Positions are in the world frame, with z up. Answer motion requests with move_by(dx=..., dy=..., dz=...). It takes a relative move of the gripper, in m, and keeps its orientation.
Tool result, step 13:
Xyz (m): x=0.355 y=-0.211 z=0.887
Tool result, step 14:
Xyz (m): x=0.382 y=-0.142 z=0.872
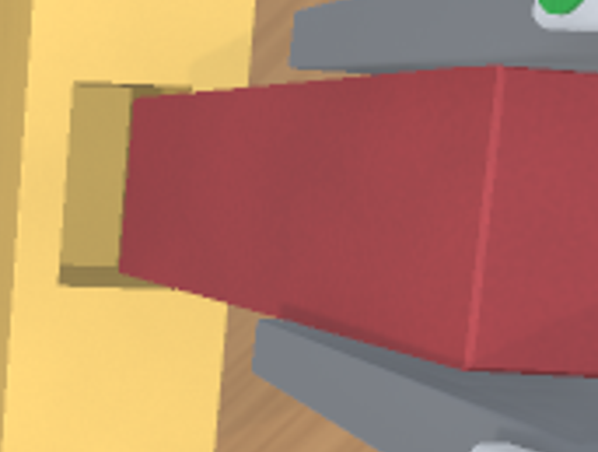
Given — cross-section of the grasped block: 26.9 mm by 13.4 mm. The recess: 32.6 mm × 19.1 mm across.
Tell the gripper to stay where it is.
move_by(dx=0.000, dy=0.000, dz=0.000)
